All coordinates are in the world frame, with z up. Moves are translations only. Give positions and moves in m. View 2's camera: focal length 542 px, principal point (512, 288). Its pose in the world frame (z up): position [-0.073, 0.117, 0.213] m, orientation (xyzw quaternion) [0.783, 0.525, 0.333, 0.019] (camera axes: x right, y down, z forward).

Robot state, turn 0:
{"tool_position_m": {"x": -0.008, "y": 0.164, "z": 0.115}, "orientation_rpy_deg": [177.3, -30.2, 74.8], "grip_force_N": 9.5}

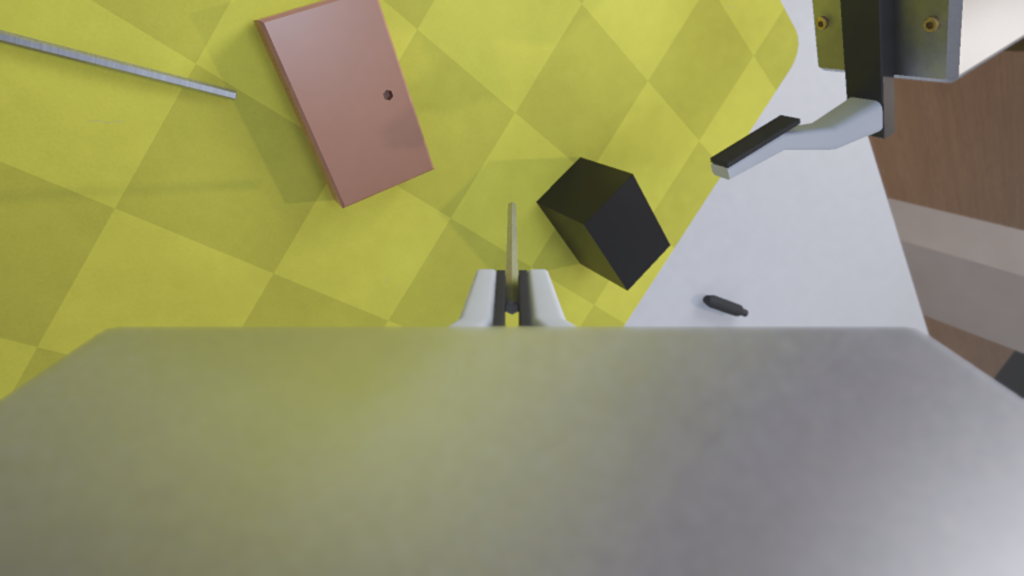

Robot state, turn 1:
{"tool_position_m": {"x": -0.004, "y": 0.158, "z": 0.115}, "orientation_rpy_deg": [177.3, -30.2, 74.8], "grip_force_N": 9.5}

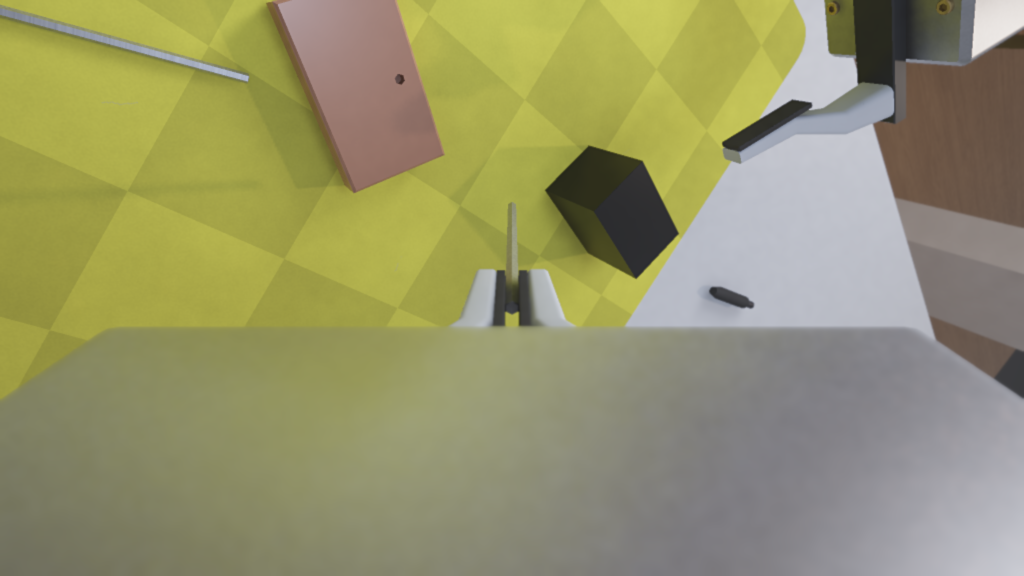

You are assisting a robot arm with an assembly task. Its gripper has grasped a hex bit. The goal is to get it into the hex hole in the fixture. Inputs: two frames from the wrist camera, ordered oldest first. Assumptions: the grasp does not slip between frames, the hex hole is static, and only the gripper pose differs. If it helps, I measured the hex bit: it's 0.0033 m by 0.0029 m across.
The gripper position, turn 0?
{"x": -0.008, "y": 0.164, "z": 0.115}
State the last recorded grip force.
9.5 N
